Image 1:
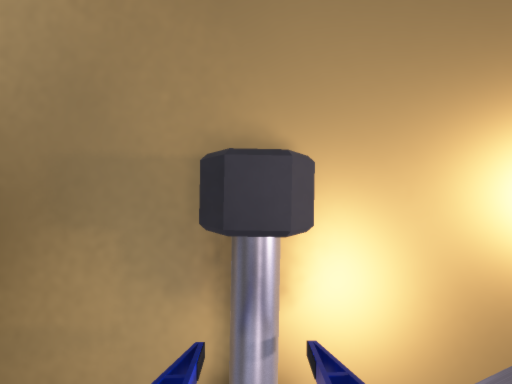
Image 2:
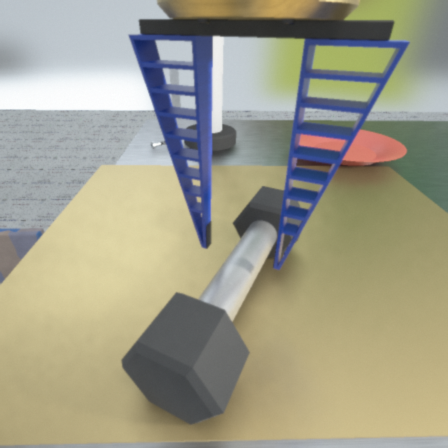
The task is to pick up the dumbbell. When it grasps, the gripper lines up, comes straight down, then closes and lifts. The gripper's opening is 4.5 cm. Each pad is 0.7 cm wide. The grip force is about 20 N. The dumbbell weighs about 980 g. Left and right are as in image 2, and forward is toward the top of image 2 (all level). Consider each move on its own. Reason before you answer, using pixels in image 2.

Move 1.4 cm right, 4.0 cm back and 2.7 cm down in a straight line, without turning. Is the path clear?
Path of the gripper's tip: [240, 255] to [264, 335]
Height above the table: 3.9 cm to 1.2 cm
After 1.9 cm, a finger hits the dumbbell at [214, 276].
Answer: No

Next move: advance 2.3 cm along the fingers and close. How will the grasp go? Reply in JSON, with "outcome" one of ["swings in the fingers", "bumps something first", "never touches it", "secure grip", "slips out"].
Open fingertips: [209, 271] and [270, 290]
Their height above the table: 1.6 cm
Way in: clear.
The fingers overlap it by 2.0 cm from their tips.
Width at the pads: 2.3 cm
Once gripped, the pads press on it head-on.
Weight: about 980 g
Center of mass: [238, 271], 0.1 cm horizontally from the middle of where it's gripped
The pads can hold that.
Answer: {"outcome": "secure grip"}

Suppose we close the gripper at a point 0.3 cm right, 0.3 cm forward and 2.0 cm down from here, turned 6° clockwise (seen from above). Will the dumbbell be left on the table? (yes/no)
Open fingertips: [215, 264] and [273, 286]
Their height above the table: 1.9 cm
Way in: clear.
The fingers overlap it by 1.7 cm from their tips.
Width at the pads: 2.4 cm
Once gripped, the pads press on it head-on.
Weight: about 980 g
Center of mass: [238, 271], 0.3 cm horizontally from the middle of where it's gripped
The pads can hold that.
Answer: no

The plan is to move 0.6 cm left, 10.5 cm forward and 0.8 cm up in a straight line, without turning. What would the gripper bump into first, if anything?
Path of the gripper's tip: [240, 255] to [229, 176]
Height above the table: 3.9 cm to 4.8 cm
After 5.3 cm, a finger hits the dumbbell at [266, 210].
Answer: The dumbbell

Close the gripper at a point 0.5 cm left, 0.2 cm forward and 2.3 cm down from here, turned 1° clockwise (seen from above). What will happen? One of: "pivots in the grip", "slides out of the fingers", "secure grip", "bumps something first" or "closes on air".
Open fingertips: [203, 268] and [262, 288]
Their height above the table: 1.6 cm
Way in: clear.
The fingers overlap it by 2.0 cm from their tips.
Width at the pads: 2.3 cm
Once gripped, the pads press on it head-on.
Weight: about 980 g
Center of mass: [238, 271], 0.0 cm horizontally from the middle of where it's gripped
The pads can hold that.
Answer: secure grip

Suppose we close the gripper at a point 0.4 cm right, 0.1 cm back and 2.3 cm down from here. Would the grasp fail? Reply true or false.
Open fingertips: [215, 272] and [276, 291]
Their height above the table: 1.6 cm
Way in: clear.
The fingers overlap it by 2.0 cm from their tips.
Width at the pads: 2.4 cm
Once gripped, the pads press on it head-on.
Weight: about 980 g
Center of mass: [238, 271], 0.0 cm horizontally from the middle of where it's gripped
The pads can hold that.
Answer: false
